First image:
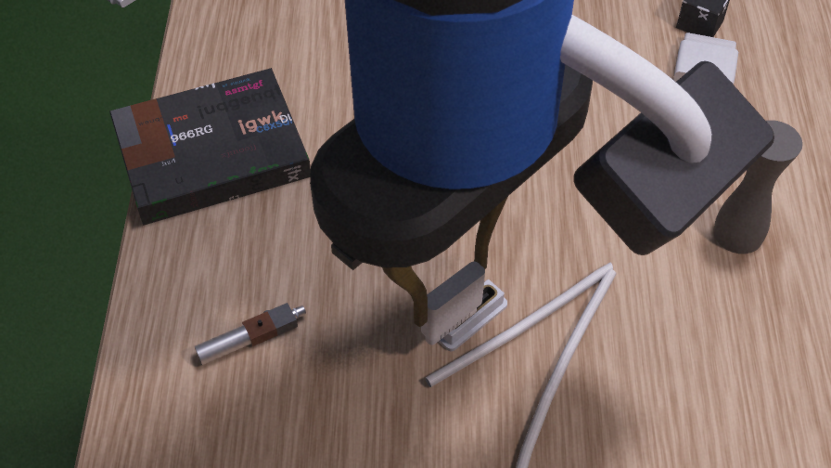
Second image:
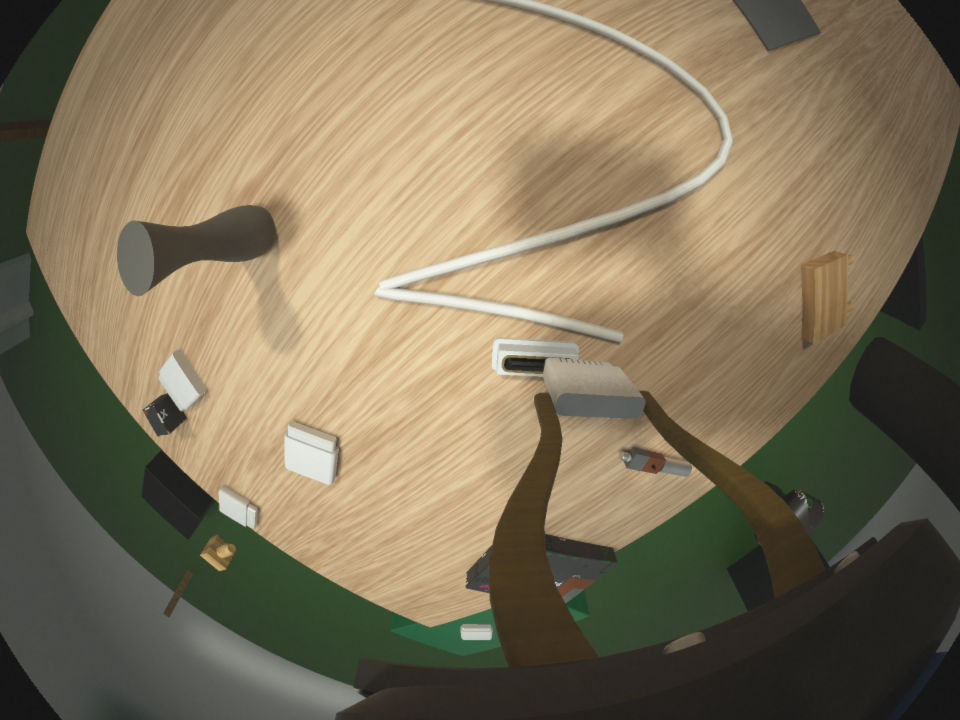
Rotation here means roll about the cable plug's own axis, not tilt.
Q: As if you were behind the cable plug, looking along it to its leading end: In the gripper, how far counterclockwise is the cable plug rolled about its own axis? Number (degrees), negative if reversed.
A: -4
